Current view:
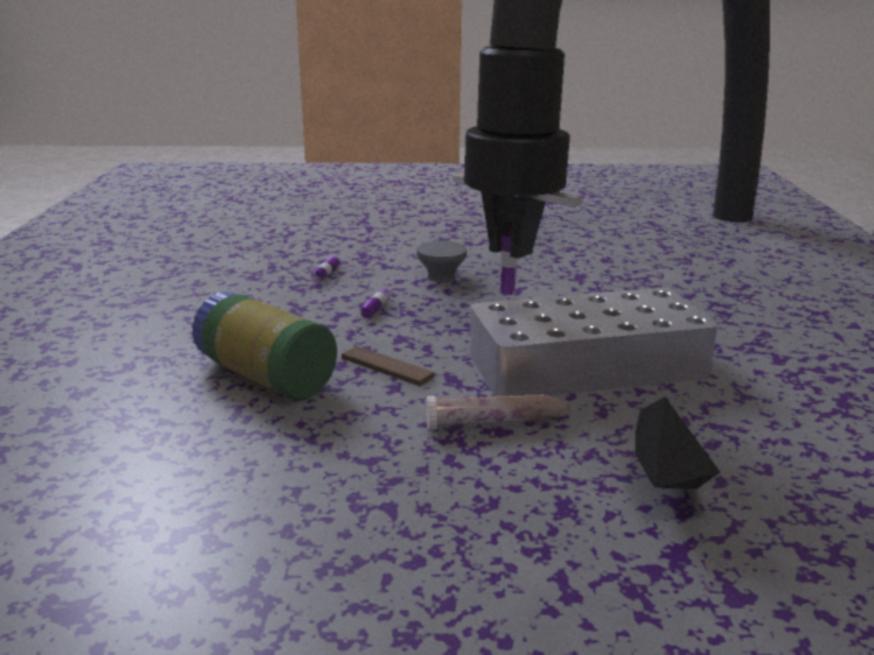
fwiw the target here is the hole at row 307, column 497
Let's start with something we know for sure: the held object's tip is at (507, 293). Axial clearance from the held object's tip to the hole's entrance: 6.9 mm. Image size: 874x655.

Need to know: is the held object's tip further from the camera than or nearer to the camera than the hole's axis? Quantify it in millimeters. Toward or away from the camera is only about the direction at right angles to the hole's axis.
Hard to tell from this view: somewhere between 6.0 mm further and 17.0 mm further. I'd look again from closer, or from another side.
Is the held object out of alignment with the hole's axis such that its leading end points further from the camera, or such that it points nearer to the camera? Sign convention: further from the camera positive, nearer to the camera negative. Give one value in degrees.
-1.8
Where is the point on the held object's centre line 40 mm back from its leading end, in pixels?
(510, 241)
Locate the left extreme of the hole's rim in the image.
(489, 307)
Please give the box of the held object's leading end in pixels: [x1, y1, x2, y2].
[499, 291, 514, 296]
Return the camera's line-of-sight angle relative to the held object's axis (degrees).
70.3°
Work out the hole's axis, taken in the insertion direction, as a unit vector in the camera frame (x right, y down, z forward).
[0.00, 0.92, 0.40]
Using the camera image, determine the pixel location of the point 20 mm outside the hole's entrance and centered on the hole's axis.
(498, 282)
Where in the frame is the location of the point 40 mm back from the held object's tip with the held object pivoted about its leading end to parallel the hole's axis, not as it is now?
(509, 242)
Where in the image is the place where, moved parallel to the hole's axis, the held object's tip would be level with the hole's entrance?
(506, 302)
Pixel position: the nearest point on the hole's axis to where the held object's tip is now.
(498, 299)
